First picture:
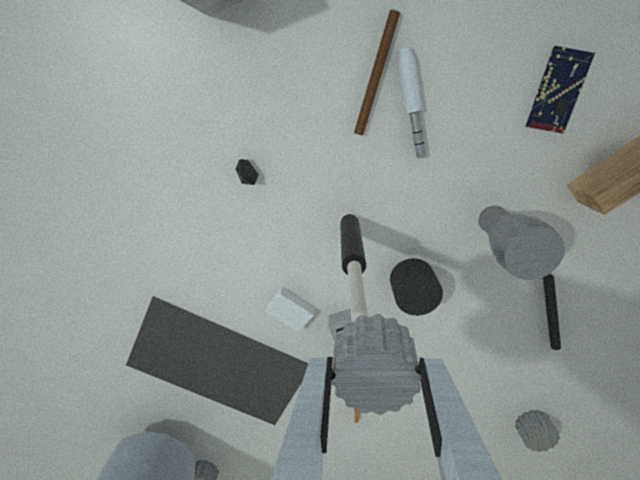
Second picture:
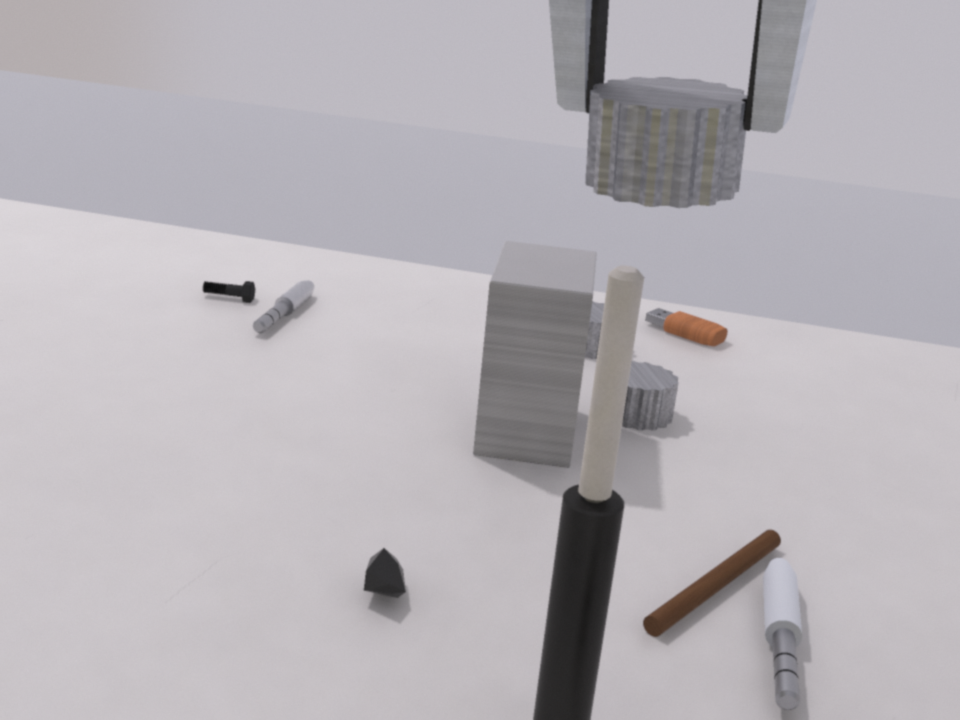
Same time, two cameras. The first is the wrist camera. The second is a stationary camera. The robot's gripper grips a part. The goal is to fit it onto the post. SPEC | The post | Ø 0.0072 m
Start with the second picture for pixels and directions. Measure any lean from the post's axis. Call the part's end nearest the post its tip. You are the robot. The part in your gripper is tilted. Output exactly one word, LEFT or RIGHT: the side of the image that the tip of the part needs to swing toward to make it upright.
LEFT
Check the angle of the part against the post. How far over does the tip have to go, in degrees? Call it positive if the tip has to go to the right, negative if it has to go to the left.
-4°
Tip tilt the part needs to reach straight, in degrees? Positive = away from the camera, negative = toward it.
-3°
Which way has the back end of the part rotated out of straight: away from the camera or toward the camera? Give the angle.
Toward the camera, 3°
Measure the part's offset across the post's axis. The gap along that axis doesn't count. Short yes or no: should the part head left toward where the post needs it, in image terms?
Yes
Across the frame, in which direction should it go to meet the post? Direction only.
left
